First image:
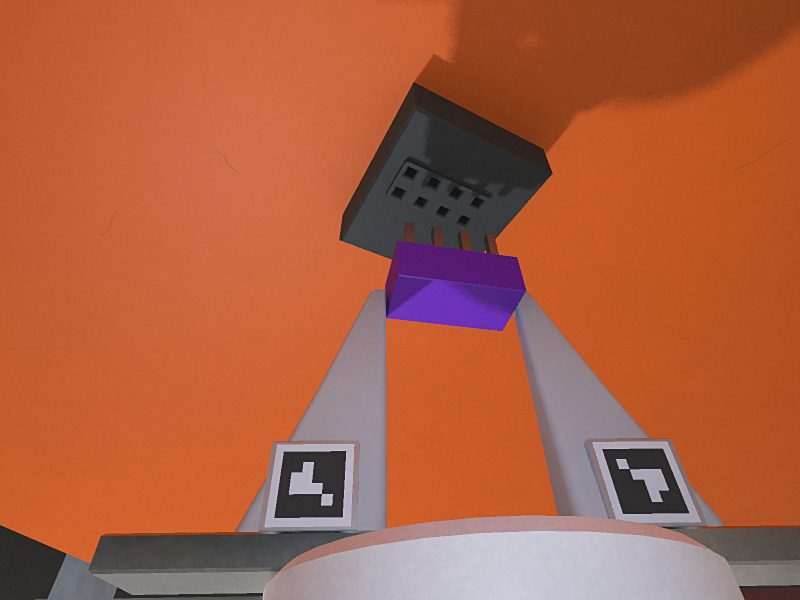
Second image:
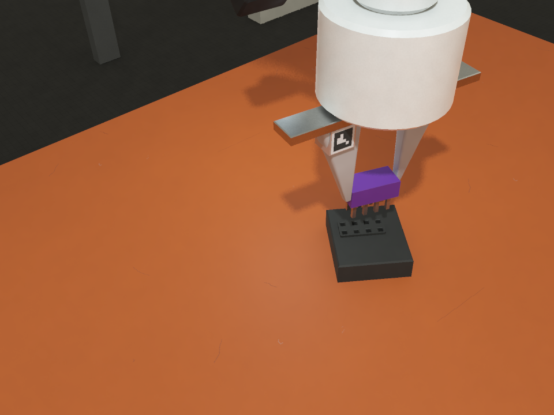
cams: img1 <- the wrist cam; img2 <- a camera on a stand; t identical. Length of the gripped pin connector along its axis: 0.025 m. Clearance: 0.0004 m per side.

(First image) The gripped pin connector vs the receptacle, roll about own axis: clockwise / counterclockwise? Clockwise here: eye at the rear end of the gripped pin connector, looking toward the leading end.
counterclockwise
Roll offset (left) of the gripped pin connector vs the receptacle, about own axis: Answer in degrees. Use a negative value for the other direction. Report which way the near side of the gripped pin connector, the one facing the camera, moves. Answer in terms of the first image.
15.5
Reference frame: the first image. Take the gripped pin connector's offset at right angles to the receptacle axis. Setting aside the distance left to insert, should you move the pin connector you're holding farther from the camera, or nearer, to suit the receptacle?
Nearer
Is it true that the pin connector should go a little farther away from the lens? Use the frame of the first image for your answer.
No
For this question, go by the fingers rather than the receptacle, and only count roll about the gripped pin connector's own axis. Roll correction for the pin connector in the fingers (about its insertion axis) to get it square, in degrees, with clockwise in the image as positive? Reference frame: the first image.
-10.4°
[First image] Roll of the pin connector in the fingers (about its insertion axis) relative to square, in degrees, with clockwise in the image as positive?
10.4°
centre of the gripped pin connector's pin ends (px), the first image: [445, 241]
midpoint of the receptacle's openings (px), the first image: [438, 198]
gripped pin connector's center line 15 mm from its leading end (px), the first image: [450, 278]
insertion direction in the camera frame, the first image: [0.01, -0.73, 0.68]
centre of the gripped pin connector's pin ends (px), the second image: [367, 208]
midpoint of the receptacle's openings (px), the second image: [361, 226]
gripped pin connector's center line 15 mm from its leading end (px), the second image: [369, 190]
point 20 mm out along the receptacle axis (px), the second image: [363, 204]
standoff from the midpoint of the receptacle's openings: 17.5 mm
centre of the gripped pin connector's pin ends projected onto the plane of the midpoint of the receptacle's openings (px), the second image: [365, 228]
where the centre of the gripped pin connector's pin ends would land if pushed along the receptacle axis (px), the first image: [442, 205]
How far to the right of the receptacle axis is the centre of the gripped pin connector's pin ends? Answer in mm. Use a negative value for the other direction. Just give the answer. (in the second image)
2.8
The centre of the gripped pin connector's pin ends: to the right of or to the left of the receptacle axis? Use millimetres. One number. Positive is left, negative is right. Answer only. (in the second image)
-2.8
